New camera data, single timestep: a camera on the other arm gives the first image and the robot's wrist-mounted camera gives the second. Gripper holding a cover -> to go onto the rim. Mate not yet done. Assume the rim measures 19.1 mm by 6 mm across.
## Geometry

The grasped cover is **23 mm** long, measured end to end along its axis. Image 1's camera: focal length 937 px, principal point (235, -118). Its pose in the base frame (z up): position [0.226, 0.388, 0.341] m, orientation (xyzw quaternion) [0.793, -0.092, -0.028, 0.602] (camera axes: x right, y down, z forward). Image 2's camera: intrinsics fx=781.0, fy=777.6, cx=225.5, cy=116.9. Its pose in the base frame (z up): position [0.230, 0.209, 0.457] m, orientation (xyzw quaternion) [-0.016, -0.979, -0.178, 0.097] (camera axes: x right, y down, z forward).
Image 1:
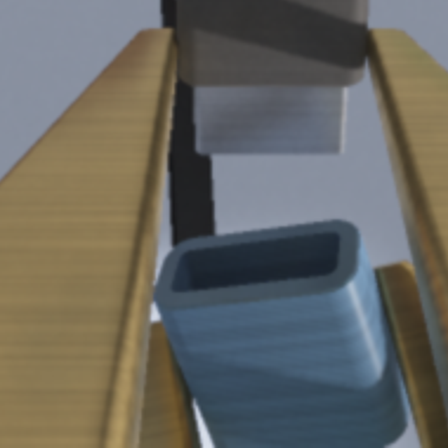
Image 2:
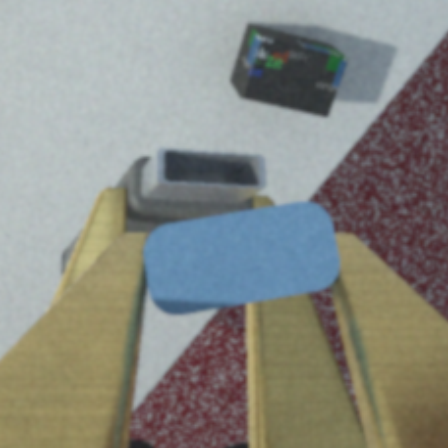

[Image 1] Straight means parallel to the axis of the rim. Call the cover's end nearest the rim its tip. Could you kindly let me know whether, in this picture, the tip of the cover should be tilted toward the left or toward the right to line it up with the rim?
The tip should be tilted toward the right.

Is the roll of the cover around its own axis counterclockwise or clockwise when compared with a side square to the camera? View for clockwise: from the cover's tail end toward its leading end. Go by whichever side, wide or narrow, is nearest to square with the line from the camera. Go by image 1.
counterclockwise

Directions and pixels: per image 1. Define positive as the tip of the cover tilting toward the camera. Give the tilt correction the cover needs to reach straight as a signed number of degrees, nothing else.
5

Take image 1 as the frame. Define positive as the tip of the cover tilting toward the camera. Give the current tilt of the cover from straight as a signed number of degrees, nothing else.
-5

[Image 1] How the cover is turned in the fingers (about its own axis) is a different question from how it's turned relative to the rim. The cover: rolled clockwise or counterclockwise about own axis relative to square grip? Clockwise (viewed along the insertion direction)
counterclockwise

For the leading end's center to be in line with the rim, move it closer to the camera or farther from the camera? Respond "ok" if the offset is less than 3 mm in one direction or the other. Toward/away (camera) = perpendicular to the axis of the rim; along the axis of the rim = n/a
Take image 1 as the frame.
farther

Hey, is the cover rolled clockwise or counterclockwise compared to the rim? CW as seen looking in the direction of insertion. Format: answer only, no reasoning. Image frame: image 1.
counterclockwise
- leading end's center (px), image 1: (255, 262)
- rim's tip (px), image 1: (269, 138)
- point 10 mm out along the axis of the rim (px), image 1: (268, 198)
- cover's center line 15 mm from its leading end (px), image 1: (291, 360)
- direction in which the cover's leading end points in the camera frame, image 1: [-0.29, -0.91, -0.29]
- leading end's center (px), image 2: (235, 266)
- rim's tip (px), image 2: (212, 168)
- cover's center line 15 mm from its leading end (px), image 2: (239, 261)
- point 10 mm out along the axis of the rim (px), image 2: (231, 151)
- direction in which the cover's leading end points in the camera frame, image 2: [-0.02, 0.24, 0.97]
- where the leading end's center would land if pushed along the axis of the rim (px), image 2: (227, 270)
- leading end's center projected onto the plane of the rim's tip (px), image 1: (255, 235)

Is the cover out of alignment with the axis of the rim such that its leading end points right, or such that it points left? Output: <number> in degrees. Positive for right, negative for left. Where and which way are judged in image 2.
17

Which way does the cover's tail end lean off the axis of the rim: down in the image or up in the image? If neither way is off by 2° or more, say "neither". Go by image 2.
down

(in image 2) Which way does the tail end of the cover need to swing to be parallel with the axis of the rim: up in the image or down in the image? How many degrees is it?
6° up

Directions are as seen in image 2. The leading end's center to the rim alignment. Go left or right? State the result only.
left

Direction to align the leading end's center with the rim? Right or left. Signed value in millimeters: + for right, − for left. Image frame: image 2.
-3
